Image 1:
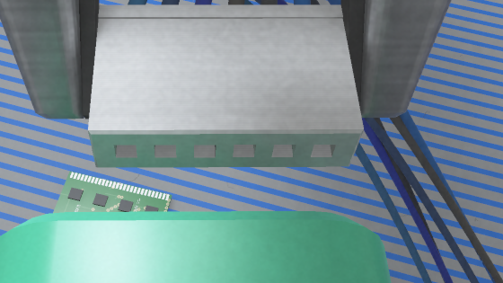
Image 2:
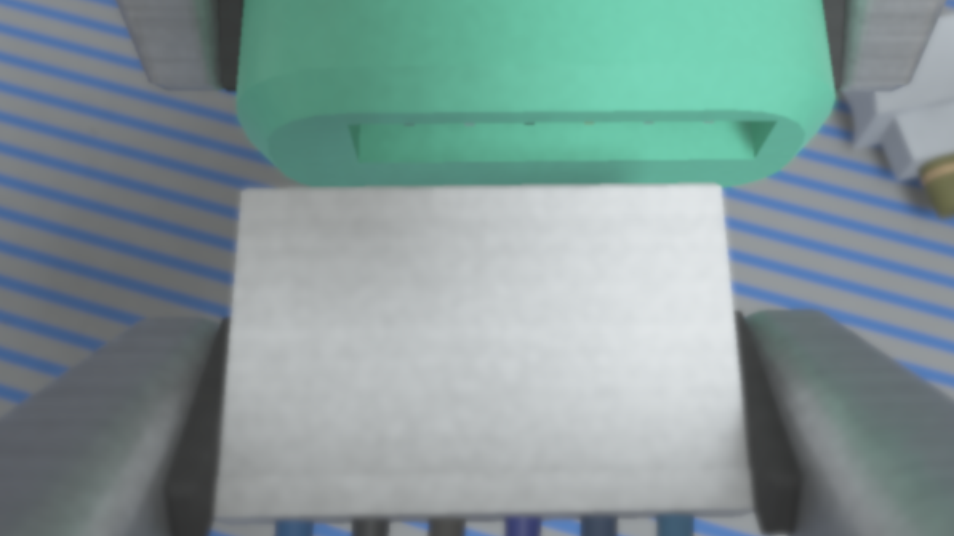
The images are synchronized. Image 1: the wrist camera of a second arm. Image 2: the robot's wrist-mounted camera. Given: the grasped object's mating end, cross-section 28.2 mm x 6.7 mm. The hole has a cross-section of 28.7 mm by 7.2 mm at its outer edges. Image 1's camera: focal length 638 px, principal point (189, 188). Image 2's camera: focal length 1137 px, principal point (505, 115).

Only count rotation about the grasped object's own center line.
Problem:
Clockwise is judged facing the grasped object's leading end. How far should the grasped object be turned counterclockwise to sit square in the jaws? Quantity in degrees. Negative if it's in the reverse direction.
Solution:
0
